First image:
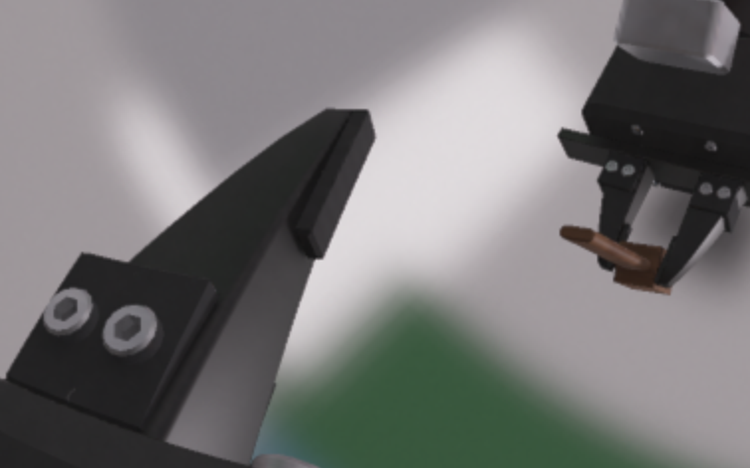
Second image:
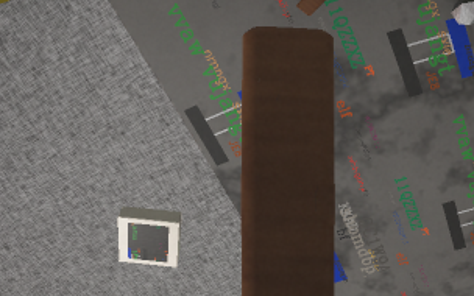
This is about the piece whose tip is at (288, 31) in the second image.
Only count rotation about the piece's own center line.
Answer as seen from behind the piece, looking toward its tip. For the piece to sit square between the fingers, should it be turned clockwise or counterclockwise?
counterclockwise

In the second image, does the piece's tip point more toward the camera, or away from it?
away

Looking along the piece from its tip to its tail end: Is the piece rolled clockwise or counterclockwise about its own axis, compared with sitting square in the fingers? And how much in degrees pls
7° counterclockwise
